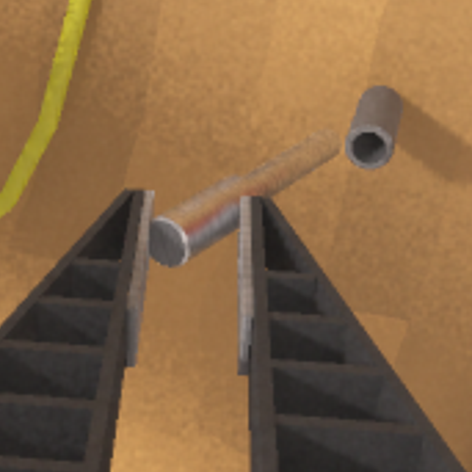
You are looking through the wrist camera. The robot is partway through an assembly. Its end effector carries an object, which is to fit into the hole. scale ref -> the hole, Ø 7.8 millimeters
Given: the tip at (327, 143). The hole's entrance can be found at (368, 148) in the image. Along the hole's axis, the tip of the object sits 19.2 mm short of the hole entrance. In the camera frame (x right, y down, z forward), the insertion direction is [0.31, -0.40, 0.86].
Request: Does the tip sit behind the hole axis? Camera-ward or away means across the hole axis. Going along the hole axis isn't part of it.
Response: no
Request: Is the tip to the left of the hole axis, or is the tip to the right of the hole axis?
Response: left
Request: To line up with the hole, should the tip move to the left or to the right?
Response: right
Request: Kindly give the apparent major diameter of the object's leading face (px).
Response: 31 px
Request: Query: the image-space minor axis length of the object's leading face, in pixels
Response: 27 px
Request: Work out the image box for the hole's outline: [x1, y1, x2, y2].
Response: [351, 131, 386, 164]
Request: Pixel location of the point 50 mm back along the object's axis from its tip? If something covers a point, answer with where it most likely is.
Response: (195, 225)
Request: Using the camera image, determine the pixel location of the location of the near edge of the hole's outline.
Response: (373, 132)
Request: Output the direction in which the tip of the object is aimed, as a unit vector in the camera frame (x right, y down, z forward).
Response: [0.60, -0.32, 0.73]
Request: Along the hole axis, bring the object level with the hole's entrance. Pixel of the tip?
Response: (339, 111)
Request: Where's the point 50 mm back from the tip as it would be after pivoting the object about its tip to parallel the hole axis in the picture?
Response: (286, 252)
